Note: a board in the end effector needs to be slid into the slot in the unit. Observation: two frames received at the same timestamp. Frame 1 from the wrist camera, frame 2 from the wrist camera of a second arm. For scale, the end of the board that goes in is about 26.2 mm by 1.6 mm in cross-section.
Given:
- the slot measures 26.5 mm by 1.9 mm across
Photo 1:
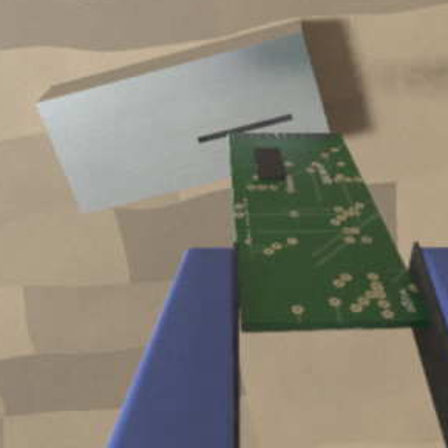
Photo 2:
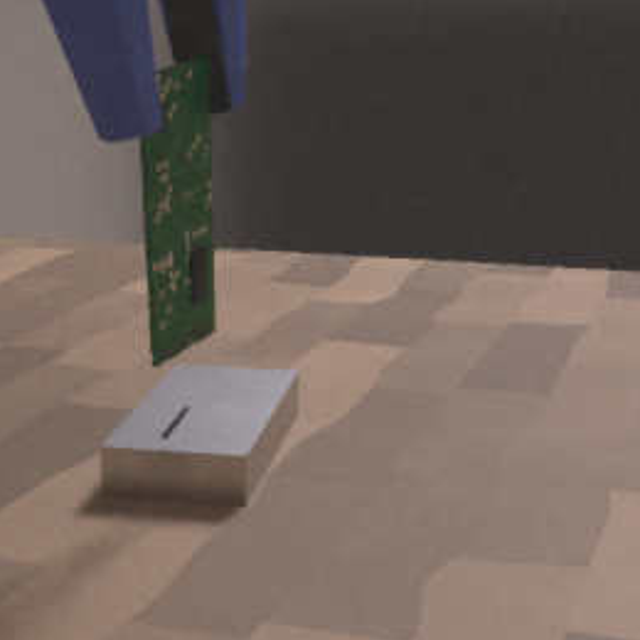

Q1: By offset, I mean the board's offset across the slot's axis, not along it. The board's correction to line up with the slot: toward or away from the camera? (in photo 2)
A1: Away
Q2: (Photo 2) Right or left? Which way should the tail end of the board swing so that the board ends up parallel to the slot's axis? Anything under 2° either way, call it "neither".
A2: neither
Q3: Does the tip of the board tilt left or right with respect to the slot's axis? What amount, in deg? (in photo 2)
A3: right, 1.5°
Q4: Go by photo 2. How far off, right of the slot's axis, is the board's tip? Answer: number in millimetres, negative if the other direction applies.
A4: 2.3
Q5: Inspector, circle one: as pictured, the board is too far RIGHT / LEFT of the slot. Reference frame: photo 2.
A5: Right
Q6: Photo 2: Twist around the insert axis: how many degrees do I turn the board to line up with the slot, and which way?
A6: 17.9°, counterclockwise
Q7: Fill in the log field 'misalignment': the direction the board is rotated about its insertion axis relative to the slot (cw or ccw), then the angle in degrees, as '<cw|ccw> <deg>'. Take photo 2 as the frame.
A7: cw 17.9
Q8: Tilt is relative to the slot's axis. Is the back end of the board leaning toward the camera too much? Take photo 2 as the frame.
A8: Yes
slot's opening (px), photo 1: (244, 128)
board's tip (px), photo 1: (284, 135)
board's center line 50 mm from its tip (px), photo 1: (321, 267)
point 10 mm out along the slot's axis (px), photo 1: (243, 145)
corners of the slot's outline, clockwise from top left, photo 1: (197, 137), (291, 113), (293, 119), (199, 143)
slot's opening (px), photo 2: (176, 422)
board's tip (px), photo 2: (184, 349)
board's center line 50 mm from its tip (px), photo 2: (176, 129)
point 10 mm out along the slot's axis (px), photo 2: (175, 383)
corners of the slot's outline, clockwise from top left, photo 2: (184, 406), (192, 406), (166, 439), (158, 438)
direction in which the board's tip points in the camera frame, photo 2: [0.05, 0.88, 0.48]
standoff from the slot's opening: 21.8 mm
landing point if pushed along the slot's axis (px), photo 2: (185, 438)
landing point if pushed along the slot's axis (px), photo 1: (282, 99)
